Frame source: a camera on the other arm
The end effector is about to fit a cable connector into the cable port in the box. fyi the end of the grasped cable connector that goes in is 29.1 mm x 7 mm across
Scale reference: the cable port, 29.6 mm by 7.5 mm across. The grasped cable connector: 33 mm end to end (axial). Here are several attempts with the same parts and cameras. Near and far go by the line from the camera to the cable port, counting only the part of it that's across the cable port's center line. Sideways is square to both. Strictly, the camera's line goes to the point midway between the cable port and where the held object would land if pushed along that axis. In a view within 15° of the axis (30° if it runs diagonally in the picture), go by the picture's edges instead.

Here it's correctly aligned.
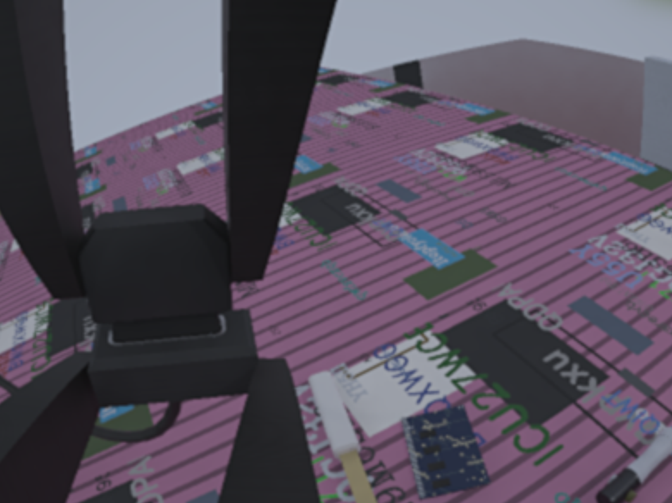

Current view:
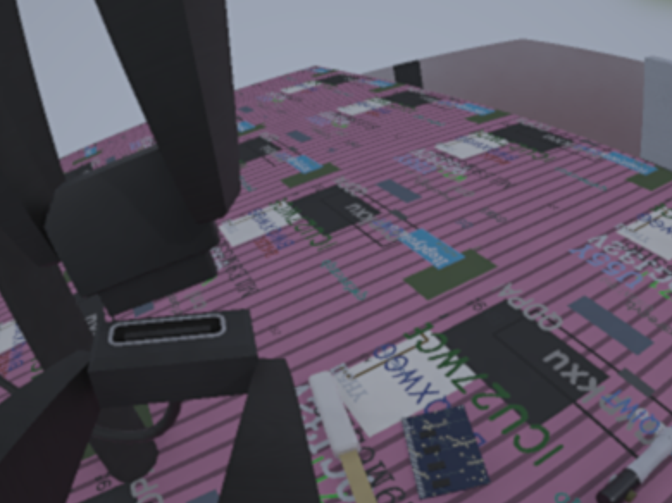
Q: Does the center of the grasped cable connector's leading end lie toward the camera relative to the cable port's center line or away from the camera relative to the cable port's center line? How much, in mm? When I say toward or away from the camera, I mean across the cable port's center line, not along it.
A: Toward, 3.5 mm
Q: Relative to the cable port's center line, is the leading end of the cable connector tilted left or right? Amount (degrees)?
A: Right, 15.1°
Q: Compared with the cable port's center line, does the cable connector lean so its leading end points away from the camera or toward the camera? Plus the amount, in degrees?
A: Toward, 10.8°

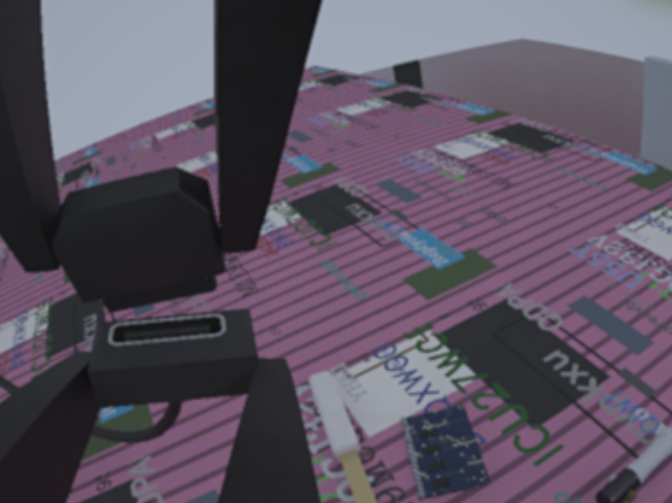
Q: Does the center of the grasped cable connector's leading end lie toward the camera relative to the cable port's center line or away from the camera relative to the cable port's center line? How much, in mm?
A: Away, 0.1 mm
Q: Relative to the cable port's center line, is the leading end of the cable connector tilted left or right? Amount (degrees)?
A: Right, 9.7°
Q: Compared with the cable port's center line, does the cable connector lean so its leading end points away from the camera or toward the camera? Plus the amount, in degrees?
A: Away, 13.4°

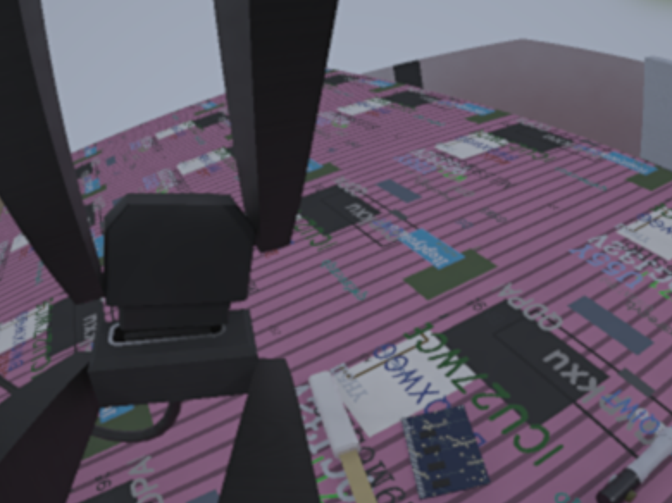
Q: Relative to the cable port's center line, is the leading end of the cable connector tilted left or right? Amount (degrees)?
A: Left, 9.6°
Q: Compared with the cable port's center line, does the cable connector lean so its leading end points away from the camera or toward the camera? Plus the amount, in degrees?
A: Toward, 5.2°

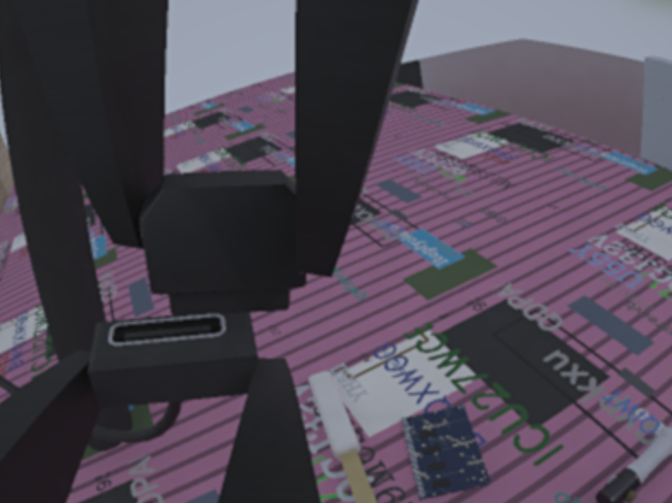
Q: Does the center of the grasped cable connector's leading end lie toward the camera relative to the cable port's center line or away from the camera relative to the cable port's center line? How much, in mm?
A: Toward, 6.8 mm
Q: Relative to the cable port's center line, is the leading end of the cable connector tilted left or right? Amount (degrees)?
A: 0.0°
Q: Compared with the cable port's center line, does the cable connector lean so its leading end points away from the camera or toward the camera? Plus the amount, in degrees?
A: 0.0°

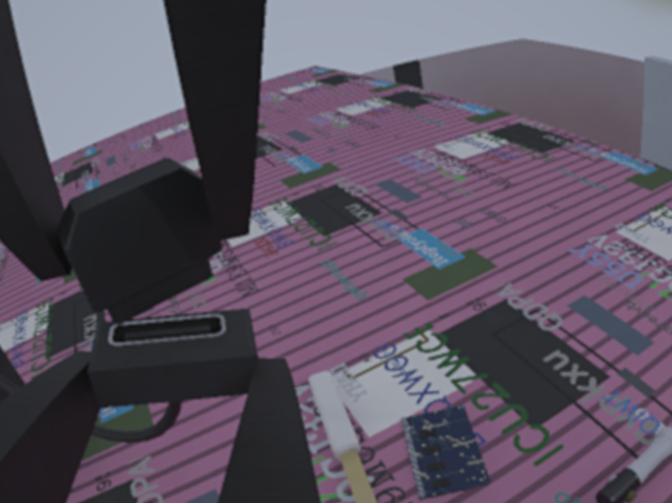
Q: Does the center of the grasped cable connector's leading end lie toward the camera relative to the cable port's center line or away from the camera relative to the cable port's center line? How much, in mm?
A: Away, 3.4 mm
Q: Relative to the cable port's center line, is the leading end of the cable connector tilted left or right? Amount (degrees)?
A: Right, 8.9°
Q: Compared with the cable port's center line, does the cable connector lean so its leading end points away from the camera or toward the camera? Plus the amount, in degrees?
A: Away, 3.9°

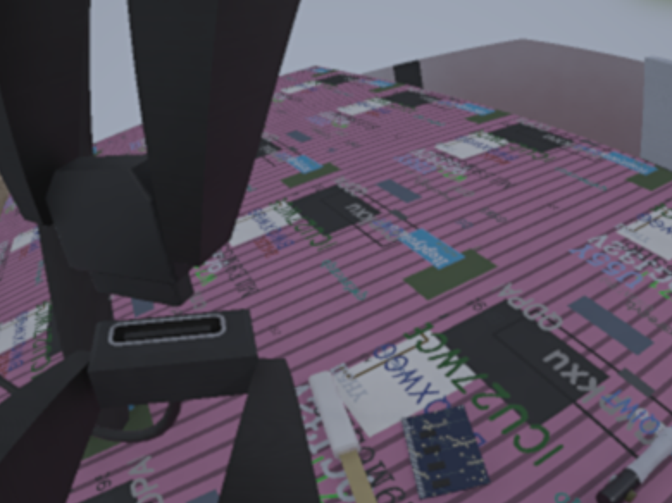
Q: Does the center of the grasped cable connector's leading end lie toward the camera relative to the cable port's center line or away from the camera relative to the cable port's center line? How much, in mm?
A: Toward, 3.1 mm
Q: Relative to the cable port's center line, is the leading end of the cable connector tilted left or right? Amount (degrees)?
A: Right, 8.0°
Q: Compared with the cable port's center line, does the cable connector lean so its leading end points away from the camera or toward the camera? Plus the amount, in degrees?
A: Toward, 5.1°

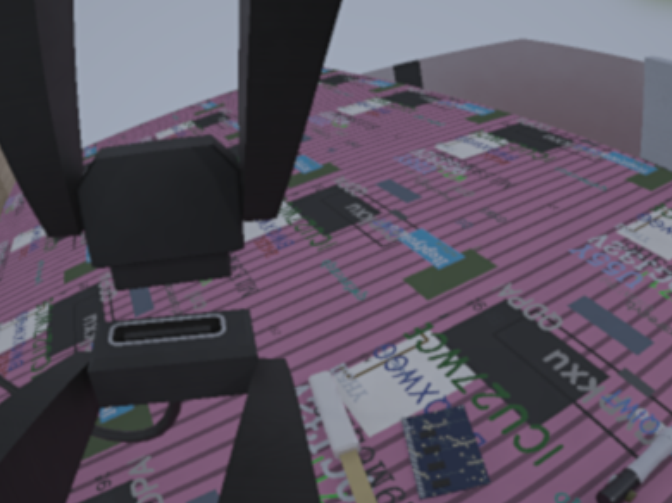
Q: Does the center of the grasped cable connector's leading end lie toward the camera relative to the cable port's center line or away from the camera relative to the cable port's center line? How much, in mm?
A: Toward, 1.7 mm
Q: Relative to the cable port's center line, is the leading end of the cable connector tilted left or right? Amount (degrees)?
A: Right, 1.8°
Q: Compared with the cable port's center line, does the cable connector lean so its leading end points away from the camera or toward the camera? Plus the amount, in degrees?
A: Toward, 2.6°
